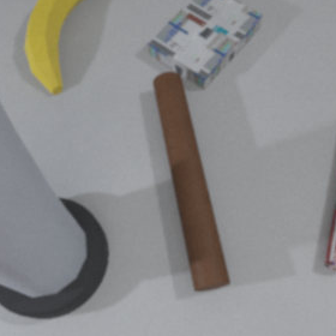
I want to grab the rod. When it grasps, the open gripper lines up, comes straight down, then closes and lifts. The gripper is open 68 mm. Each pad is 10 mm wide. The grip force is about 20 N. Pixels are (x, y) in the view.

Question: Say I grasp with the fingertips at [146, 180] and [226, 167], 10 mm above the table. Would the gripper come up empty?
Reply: No
